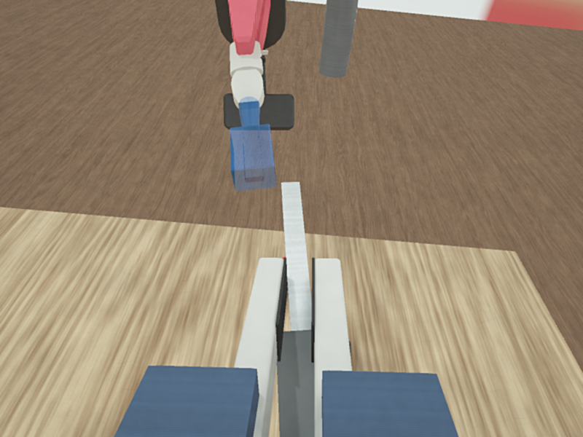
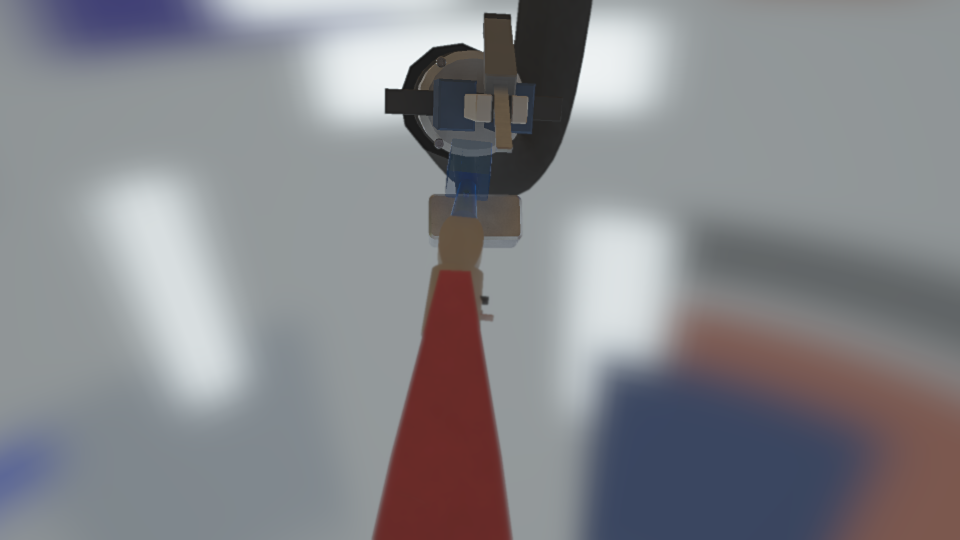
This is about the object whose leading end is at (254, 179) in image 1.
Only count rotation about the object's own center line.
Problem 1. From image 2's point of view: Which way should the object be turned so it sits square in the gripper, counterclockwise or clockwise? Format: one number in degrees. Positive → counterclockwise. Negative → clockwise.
2
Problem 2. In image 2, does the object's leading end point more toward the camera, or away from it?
away
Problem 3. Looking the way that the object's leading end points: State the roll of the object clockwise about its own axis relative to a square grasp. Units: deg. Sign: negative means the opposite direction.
2
